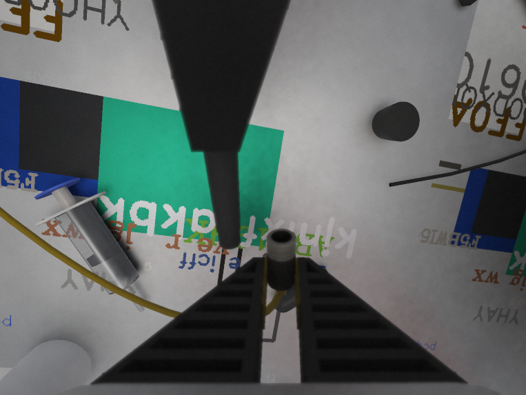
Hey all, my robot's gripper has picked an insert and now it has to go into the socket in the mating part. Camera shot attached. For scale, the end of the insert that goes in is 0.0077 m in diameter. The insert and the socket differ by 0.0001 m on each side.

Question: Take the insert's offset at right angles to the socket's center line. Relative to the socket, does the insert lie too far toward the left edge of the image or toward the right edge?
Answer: It lies too far toward the left edge.
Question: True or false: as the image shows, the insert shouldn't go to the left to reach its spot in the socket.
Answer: True
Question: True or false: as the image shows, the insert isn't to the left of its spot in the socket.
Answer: False
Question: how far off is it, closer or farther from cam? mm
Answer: closer, 2.6 mm
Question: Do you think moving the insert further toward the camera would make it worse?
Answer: Yes
